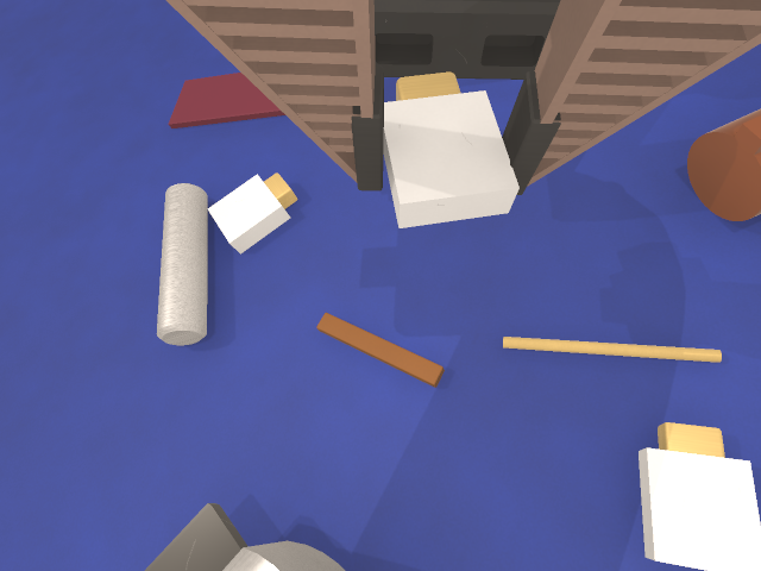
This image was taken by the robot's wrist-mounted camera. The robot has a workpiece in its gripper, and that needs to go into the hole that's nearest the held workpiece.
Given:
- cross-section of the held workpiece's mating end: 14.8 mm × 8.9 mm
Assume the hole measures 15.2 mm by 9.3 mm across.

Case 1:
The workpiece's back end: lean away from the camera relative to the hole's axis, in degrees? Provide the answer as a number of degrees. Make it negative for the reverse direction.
1

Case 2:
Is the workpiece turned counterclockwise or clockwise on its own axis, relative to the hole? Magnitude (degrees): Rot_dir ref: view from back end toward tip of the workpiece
Clockwise, 1 deg

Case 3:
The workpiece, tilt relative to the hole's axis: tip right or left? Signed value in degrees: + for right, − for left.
-11

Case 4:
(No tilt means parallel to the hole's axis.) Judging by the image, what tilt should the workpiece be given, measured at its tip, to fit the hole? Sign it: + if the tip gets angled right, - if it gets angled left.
11°

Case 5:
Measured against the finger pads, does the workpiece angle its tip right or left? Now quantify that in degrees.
Left, 11 deg

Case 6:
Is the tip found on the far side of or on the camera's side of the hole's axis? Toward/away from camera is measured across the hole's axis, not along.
Far side

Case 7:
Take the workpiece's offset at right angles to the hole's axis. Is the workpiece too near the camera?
No

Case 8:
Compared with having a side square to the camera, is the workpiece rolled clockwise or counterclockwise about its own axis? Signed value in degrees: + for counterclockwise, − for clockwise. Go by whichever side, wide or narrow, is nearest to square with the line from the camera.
-16

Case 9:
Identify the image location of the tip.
(424, 88)

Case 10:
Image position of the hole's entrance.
(403, 49)

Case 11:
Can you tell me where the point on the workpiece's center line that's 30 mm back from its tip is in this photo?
(450, 185)

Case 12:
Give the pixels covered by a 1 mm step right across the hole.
3.8

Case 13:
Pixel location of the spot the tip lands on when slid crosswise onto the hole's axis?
(403, 86)

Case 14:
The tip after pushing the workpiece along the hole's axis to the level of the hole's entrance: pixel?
(424, 51)

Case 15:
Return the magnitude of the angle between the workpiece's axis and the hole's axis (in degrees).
11 deg
